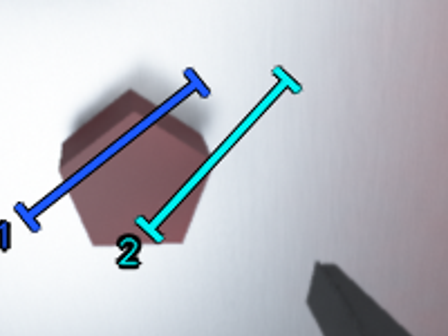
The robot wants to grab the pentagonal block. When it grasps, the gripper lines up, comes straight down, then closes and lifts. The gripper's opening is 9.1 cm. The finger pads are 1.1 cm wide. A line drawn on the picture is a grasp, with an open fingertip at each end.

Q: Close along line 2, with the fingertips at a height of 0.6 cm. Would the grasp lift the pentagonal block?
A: No
